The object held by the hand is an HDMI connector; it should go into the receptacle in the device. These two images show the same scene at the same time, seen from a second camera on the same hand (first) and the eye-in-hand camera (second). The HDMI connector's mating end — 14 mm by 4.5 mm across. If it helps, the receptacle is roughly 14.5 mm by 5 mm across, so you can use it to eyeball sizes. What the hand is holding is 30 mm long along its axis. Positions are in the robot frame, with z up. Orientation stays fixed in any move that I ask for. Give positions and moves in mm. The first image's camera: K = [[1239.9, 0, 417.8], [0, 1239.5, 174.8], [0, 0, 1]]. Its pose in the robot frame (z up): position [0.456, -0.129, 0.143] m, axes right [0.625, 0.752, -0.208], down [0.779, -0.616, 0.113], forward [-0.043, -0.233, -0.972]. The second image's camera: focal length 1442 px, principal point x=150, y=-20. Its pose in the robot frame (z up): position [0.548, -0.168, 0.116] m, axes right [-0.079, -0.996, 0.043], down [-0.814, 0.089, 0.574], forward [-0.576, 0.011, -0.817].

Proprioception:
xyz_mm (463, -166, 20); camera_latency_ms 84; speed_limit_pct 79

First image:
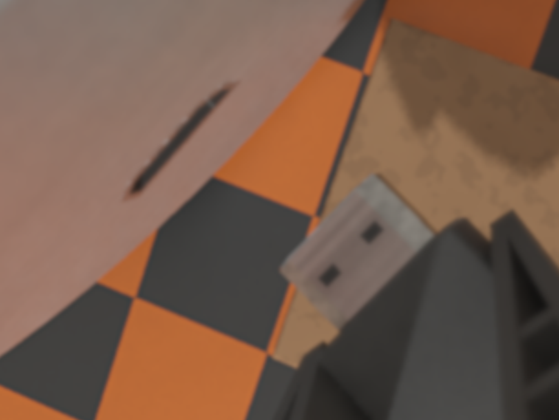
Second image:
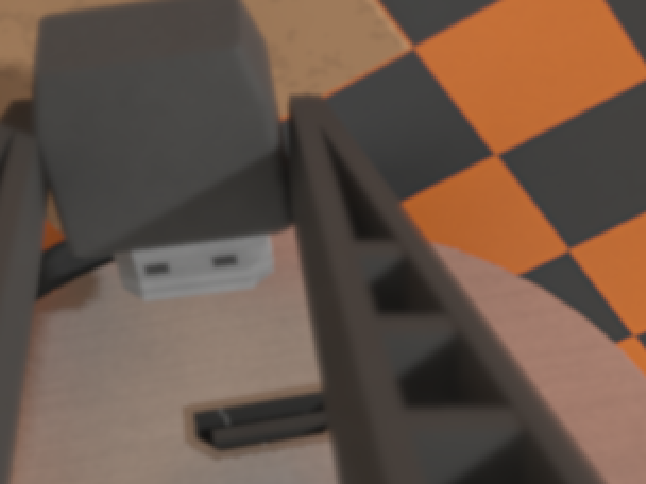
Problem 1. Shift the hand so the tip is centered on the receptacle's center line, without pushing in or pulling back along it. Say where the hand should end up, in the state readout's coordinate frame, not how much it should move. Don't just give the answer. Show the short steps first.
Now at (463, -166, 20)
Move by (0, -4, 5)
x: 463 + 0 = 463
y: -166 - 4 = -170
z: 20 + 5 = 25
Final answer: (463, -170, 25)
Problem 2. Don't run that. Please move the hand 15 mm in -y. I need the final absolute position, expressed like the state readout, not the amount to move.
(463, -181, 20)
